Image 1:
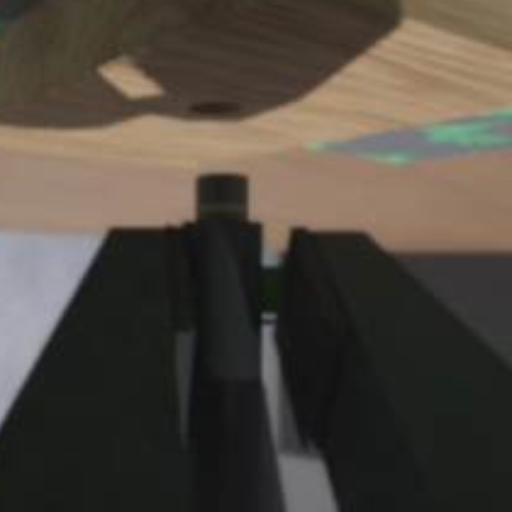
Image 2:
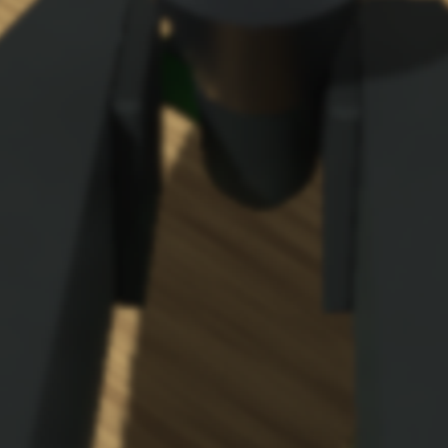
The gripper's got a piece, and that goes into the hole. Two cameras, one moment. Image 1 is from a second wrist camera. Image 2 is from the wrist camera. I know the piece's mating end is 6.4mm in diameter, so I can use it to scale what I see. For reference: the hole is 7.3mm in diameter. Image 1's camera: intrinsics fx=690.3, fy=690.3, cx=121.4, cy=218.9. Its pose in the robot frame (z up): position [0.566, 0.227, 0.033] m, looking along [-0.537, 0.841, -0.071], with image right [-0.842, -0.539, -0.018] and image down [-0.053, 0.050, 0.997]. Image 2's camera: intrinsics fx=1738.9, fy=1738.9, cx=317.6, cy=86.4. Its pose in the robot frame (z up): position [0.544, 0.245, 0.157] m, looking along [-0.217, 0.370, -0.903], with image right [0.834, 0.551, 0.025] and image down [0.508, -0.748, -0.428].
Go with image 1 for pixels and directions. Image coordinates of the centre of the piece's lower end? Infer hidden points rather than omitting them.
[222, 176]

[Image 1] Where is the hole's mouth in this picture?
[215, 108]

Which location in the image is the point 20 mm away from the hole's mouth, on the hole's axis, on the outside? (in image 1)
[214, 261]

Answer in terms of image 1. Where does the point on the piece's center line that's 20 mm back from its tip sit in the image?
[220, 344]

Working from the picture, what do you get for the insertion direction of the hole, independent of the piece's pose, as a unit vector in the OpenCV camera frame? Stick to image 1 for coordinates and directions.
[0.02, -1.00, 0.07]

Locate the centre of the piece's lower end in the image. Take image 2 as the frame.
[261, 177]

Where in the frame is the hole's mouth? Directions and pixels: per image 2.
[263, 151]

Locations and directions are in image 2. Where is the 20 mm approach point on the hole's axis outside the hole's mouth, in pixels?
[263, 52]

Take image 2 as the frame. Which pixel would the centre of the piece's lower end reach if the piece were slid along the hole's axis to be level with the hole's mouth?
[261, 219]

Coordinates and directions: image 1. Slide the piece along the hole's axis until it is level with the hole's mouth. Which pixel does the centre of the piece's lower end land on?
[222, 96]

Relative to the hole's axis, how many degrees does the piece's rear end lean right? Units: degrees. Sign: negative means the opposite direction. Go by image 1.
0

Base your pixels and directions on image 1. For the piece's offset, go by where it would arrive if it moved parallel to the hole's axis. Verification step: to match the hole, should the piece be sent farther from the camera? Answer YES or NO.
YES

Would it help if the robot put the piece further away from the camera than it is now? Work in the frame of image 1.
Yes
